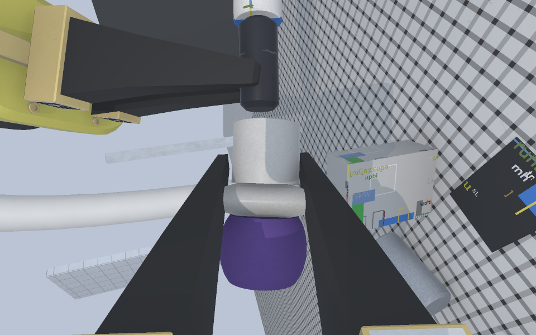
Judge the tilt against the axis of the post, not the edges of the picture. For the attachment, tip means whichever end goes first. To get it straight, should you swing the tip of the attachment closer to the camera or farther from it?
closer

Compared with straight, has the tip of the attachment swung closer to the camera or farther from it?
farther

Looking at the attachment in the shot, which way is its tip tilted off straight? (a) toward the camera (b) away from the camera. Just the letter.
b

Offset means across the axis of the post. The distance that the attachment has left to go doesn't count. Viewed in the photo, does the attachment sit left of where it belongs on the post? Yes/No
No

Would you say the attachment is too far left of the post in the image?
No

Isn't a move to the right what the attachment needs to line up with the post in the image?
No

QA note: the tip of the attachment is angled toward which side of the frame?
Right
